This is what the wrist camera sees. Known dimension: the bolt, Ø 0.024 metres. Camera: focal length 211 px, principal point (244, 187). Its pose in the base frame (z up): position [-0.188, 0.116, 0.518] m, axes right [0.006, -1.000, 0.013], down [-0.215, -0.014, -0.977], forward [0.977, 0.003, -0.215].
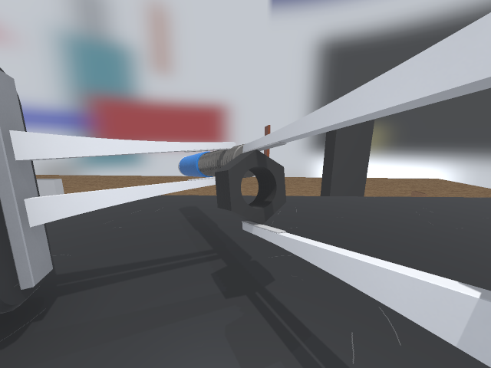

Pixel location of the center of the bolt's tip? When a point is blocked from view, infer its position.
(248, 160)

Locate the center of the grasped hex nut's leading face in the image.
(242, 187)

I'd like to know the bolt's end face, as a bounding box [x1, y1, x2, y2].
[234, 144, 261, 176]

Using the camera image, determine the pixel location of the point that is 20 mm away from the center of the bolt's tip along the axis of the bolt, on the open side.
(264, 159)

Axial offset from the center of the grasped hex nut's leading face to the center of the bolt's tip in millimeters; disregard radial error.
3 mm

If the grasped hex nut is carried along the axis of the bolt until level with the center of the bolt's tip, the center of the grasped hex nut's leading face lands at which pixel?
(241, 187)

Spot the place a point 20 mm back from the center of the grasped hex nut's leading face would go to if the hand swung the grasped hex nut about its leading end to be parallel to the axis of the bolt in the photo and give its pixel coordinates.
(259, 189)

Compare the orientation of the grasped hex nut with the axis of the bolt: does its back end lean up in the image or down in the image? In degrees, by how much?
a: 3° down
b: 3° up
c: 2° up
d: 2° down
b

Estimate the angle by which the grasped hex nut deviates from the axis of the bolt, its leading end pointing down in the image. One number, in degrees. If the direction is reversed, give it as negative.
3

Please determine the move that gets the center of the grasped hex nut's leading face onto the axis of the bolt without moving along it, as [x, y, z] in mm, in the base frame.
[5.4, -4.8, 17.4]

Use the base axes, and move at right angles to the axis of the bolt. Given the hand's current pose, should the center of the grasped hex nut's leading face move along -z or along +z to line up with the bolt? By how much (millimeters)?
+z, 17 mm

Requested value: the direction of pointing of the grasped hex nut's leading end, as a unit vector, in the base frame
[0.85, 0.49, -0.19]

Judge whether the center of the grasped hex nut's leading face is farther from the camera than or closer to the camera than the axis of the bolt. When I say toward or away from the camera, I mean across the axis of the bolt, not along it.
Closer

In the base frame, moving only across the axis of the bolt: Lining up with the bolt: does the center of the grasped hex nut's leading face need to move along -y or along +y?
-y
